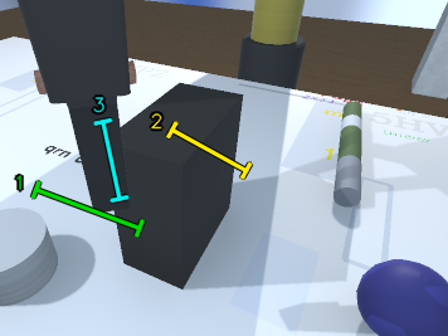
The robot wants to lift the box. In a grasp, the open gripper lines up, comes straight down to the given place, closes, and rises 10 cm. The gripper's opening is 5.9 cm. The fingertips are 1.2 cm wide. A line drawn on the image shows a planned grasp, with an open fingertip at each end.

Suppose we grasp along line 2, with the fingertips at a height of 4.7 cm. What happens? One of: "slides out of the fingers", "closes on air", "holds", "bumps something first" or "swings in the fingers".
holds
